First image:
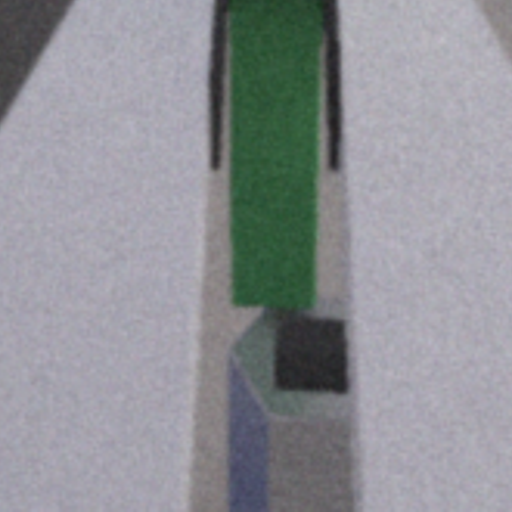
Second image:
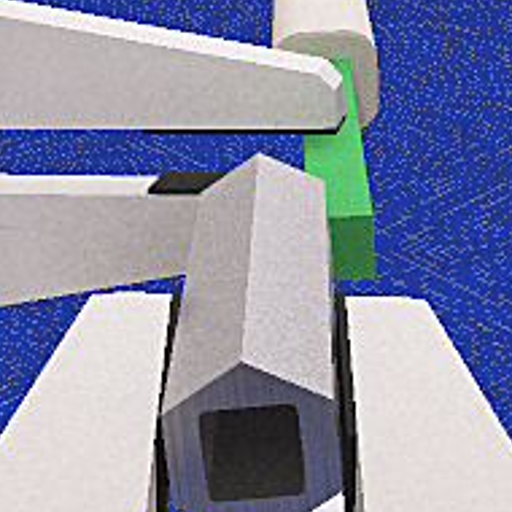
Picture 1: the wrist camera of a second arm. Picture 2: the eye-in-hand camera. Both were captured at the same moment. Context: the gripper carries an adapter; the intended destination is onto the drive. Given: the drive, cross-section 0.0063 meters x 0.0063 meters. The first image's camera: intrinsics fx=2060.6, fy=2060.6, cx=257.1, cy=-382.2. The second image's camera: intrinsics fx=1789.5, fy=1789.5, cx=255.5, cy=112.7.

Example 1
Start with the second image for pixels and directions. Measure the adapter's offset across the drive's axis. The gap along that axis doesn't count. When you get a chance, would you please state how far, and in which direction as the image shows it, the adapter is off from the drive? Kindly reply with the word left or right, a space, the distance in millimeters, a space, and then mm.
left 6.9 mm

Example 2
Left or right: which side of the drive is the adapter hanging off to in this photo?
left

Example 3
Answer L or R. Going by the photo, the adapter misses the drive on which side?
L

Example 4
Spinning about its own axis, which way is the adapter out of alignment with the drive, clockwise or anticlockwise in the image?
It's out anticlockwise.

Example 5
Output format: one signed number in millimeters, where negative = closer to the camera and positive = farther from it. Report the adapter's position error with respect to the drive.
-3.3
